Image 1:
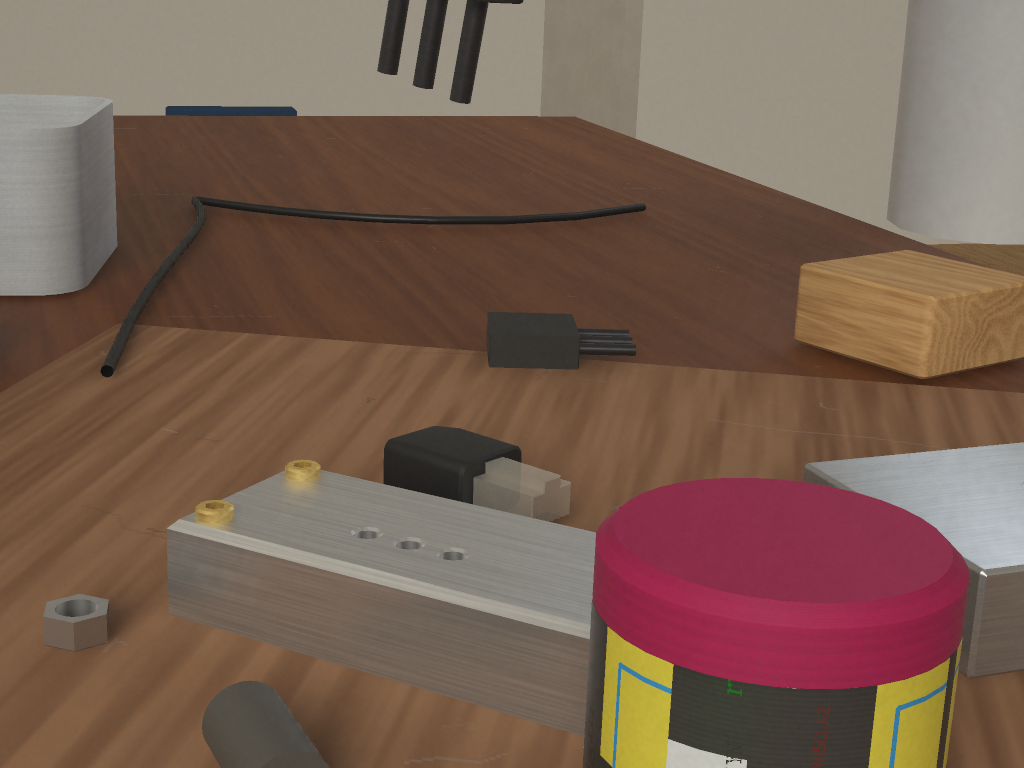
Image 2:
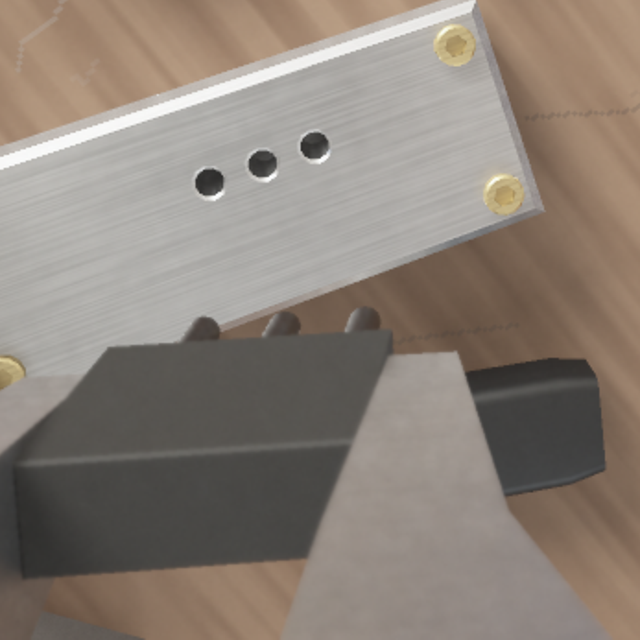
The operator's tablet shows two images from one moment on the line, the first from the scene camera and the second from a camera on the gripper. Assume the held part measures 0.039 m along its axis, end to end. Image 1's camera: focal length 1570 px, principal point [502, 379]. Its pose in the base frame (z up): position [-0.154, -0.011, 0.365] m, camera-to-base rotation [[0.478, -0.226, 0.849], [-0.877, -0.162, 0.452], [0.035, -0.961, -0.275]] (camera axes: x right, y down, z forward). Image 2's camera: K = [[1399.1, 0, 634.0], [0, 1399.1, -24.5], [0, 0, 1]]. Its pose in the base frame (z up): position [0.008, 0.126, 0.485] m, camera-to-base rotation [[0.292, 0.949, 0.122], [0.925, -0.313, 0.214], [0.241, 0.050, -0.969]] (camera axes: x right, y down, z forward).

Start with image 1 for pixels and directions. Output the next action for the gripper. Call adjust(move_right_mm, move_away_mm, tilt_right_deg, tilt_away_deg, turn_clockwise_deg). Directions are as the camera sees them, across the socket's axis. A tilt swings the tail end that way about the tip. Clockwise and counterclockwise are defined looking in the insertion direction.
adjust(-0.6, -4.8, -8, 6, -15)
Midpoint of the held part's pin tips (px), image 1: [422, 86]
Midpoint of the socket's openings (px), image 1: [409, 543]
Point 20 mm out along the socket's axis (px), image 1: [411, 422]
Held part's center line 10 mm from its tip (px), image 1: [434, 19]
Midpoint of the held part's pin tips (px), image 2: [285, 326]
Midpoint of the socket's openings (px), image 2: [262, 164]
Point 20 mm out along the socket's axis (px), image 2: [260, 191]
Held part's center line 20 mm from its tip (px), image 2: [244, 406]
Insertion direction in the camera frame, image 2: [-0.24, -0.05, 0.97]
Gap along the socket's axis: 71.1 mm
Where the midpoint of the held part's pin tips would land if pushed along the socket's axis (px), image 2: [285, 187]
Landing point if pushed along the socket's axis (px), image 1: [413, 531]
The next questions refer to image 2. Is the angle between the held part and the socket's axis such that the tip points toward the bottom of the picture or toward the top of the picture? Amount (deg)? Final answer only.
Up, 3 degrees
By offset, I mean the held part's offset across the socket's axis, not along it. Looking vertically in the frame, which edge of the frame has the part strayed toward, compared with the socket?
The bottom edge
